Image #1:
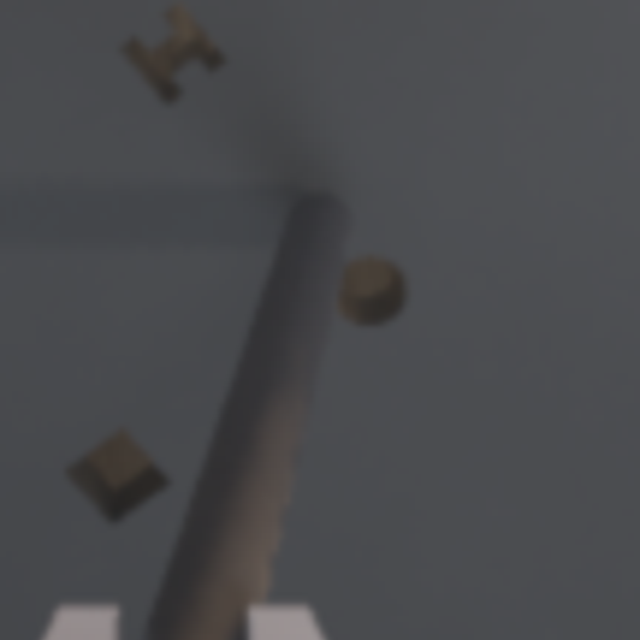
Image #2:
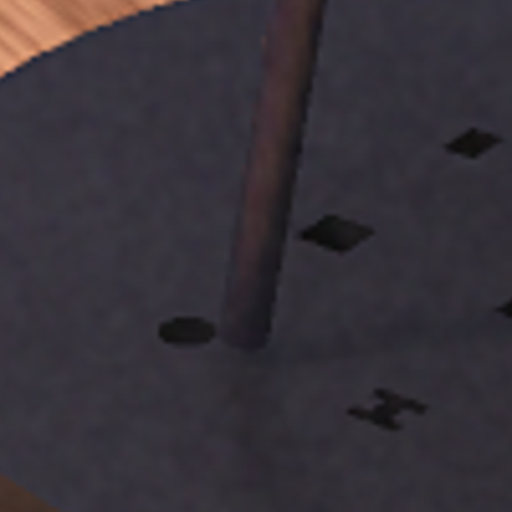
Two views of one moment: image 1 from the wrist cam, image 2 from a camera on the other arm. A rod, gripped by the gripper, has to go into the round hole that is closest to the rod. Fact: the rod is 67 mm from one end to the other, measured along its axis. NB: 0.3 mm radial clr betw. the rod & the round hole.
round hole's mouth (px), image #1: (369, 291)
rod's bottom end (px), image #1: (320, 224)
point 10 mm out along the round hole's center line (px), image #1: (382, 345)
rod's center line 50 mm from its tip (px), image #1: (222, 560)
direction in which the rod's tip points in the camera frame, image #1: [0.14, -0.13, 0.98]
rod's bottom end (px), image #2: (242, 337)
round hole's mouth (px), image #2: (187, 331)
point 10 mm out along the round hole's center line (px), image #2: (186, 227)
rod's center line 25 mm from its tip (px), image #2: (288, 65)
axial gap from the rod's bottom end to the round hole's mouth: 2.0 mm
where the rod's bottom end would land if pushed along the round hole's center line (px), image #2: (242, 358)
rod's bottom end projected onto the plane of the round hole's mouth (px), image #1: (318, 215)

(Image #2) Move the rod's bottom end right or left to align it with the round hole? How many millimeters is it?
left, 4.7 mm

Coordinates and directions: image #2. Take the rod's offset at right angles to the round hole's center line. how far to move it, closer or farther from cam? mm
farther, 4.4 mm

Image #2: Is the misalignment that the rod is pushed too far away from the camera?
No

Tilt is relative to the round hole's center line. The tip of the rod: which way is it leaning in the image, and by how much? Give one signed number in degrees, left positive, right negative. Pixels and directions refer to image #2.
8°

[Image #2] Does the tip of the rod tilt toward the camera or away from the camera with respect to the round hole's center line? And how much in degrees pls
toward, 1°

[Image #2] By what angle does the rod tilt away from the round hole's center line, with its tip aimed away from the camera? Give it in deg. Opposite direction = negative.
-1

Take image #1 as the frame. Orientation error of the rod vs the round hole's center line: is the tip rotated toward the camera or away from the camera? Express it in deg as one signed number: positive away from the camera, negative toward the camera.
2

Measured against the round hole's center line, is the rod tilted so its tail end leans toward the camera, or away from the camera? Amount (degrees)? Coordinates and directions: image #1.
toward, 2°
